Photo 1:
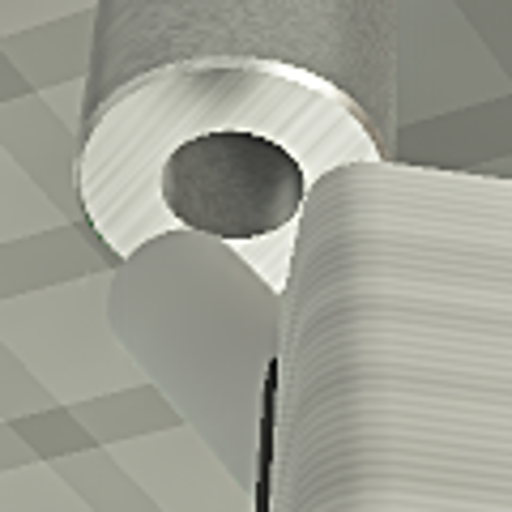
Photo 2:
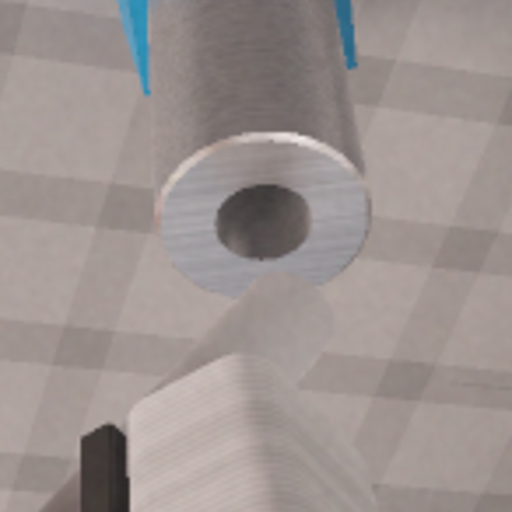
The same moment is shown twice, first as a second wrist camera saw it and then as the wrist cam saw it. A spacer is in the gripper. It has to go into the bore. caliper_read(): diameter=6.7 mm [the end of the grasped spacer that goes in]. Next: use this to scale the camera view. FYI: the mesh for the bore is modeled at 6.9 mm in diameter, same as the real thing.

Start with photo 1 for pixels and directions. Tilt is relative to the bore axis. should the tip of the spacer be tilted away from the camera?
no
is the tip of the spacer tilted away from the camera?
yes
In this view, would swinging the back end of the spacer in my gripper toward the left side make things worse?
No
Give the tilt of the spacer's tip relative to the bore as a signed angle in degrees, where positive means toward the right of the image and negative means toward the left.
-23°
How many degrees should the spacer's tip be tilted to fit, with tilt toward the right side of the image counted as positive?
23°
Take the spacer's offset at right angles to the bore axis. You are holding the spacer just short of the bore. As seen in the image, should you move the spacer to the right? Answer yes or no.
Yes
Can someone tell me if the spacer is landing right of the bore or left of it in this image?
It's landing left of it.
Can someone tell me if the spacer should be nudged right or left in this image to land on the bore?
It should be nudged right.
